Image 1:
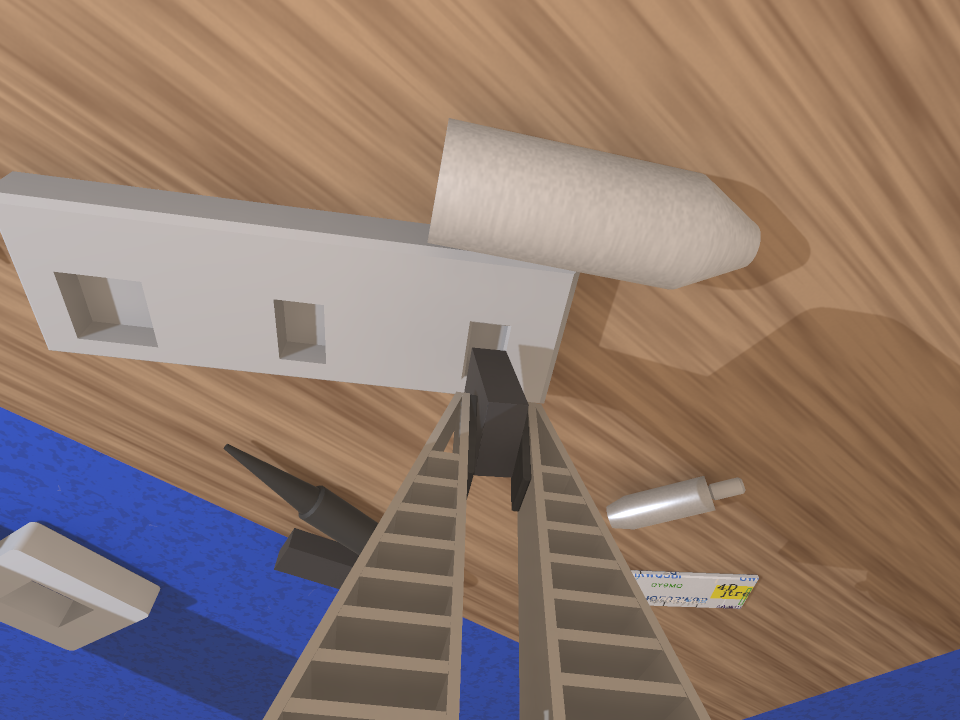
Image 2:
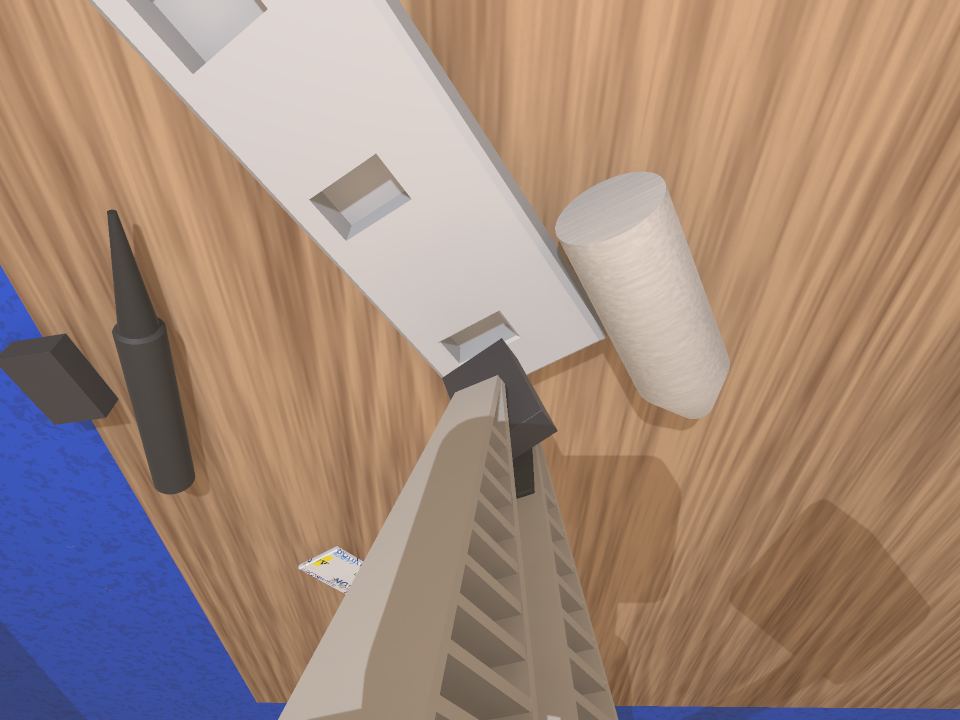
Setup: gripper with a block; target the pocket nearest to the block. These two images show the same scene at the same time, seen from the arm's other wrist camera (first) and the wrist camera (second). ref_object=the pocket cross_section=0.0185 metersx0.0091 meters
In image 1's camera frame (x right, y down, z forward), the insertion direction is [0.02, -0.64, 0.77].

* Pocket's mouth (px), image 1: (485, 353)
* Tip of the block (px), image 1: (482, 381)
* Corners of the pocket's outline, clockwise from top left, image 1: (472, 323), (508, 327), (497, 381), (464, 378)
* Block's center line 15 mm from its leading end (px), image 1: (492, 412)
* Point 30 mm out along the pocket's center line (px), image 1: (484, 437)
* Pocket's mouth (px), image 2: (478, 340)
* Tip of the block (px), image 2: (480, 367)
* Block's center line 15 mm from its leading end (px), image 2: (498, 406)
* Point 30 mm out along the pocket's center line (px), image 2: (477, 422)
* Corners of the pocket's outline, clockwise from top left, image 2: (440, 343), (498, 313), (516, 336), (459, 365)
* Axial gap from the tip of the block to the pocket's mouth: 12 mm
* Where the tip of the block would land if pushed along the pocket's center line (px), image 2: (480, 337)
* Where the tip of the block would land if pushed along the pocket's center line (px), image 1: (483, 350)
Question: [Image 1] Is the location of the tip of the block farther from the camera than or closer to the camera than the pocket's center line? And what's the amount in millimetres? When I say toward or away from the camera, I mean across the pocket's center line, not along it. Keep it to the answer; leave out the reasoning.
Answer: 1 mm closer
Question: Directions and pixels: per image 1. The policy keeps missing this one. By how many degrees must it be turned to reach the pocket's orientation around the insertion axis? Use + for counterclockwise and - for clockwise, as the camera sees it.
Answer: 2.8°
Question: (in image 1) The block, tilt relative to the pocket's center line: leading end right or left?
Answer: Left
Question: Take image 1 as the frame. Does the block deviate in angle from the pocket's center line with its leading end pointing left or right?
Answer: Left
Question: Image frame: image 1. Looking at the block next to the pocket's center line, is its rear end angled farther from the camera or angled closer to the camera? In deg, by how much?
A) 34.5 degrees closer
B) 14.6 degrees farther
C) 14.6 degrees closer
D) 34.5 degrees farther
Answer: C
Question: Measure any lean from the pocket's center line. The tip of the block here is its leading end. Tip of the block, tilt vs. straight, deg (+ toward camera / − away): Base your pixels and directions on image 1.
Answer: -14.6°
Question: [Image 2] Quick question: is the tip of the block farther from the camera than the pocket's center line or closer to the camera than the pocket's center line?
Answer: Closer
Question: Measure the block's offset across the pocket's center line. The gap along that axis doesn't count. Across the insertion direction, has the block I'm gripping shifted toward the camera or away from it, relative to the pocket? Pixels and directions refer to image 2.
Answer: It has shifted toward the camera.
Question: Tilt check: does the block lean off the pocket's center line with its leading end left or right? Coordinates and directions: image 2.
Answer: Left
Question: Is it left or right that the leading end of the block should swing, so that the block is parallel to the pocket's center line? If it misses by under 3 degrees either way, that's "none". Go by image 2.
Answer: Right
